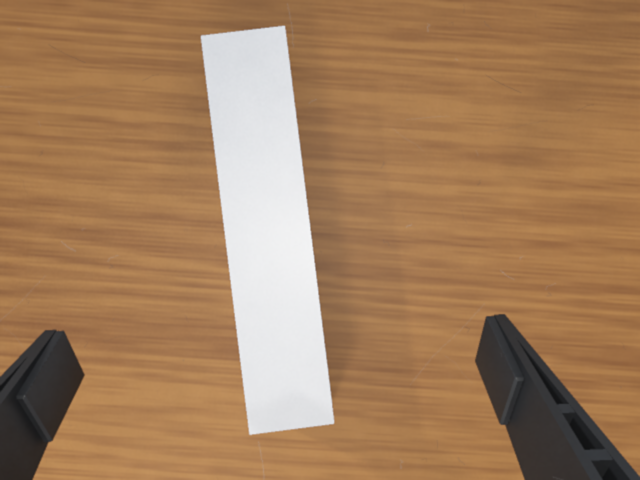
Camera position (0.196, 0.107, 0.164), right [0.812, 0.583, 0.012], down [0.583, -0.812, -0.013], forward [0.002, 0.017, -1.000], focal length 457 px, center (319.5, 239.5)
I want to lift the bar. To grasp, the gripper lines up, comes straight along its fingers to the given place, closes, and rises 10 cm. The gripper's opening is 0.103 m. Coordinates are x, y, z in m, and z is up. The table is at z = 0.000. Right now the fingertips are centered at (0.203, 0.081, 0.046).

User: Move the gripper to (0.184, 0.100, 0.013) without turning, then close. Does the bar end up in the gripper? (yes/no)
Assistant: yes

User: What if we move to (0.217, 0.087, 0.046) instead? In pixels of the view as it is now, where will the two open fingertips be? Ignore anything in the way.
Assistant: (135, 364) and (538, 349)

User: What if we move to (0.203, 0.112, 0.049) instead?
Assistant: (144, 253) and (554, 239)

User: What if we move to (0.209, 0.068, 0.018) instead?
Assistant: (112, 375) and (437, 363)

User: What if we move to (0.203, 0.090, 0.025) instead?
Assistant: (132, 309) and (472, 297)

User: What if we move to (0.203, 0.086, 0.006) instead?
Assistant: (146, 312) and (445, 302)
